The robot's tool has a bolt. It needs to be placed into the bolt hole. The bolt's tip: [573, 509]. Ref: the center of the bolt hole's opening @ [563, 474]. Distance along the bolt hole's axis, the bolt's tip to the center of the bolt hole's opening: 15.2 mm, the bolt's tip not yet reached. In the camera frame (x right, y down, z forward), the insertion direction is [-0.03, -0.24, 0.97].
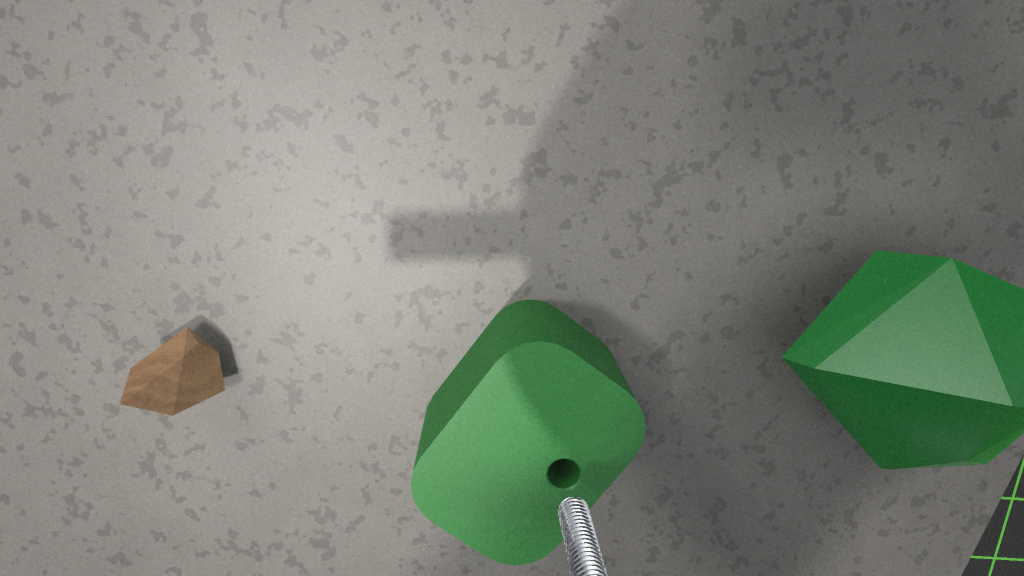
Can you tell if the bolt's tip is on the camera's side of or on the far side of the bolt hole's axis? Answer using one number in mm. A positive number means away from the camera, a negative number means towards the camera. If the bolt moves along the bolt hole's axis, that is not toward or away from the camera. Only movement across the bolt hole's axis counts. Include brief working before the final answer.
Tip at [573, 509], bolt hole at [563, 474]
Gap along the axis ≈ 15.2 mm
Pushed straight in, it lands at [564, 468]
Its miss has a component of 5.7 px towards the camera
Scale that way ≈ 4.25 px/mm
Offset = 5.7 / 4.25 = 1.3 mm
Answer: -1.3
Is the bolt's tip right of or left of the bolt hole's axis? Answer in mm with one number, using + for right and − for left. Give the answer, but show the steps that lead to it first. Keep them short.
Tip at [573, 509], bolt hole at [563, 474]
Gap along the axis ≈ 15.2 mm
Pushed straight in, it lands at [564, 468]
Its miss has a component of 1.6 px right
Scale that way ≈ 4.73 px/mm
Offset = 1.6 / 4.73 = 0.3 mm
Answer: 0.3
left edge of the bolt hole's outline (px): [548, 478]
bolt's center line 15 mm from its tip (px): [584, 558]
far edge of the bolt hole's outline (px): [567, 489]
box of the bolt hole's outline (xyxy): [547, 459, 580, 489]
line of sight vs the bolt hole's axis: 30°
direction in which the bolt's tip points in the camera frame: [-0.04, -0.22, 0.98]
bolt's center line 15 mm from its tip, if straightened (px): [584, 560]
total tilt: 1°
